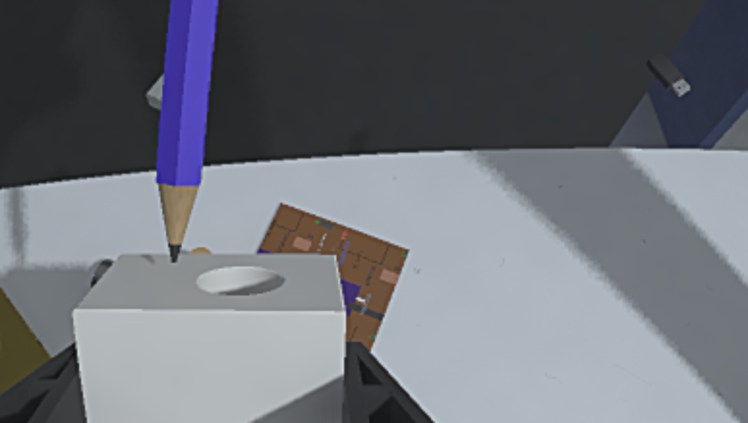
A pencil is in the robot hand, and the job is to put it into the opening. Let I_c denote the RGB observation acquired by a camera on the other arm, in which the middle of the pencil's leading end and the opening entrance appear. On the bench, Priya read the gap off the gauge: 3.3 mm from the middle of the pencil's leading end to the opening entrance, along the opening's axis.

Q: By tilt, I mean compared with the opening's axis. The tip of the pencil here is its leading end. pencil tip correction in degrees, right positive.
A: 5.7

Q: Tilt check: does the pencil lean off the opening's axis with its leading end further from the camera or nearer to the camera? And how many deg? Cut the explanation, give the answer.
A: 0.9° nearer
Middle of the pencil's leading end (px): [173, 262]
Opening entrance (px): [240, 280]
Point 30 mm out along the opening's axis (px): [238, 100]
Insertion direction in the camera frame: [-0.02, 0.93, 0.36]
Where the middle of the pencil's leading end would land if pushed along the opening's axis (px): [174, 281]
